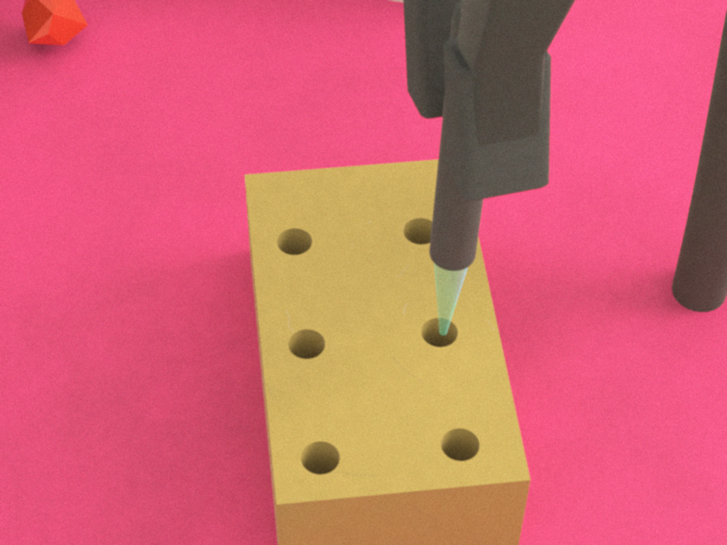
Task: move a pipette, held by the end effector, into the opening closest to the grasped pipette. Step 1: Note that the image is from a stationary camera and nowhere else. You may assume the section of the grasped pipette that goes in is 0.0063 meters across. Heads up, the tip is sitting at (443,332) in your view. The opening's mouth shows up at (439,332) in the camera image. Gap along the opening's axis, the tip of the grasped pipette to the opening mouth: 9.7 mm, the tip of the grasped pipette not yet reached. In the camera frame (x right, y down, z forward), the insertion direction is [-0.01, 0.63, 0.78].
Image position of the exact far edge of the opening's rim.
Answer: (440,317)

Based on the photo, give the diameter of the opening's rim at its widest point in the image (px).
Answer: 37

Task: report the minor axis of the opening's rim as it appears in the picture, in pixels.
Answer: 29

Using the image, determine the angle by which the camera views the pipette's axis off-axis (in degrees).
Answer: 35

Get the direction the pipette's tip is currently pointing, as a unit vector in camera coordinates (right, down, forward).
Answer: [-0.03, 0.59, 0.80]

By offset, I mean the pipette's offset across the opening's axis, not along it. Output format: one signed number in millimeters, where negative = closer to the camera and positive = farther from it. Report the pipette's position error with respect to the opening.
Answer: -7.1

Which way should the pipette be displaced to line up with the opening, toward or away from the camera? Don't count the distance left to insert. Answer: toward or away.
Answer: away

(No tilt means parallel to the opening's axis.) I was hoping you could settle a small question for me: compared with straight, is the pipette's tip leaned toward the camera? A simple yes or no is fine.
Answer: No

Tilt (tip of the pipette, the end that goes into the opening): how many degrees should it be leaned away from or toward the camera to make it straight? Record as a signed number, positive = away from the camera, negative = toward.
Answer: -2°
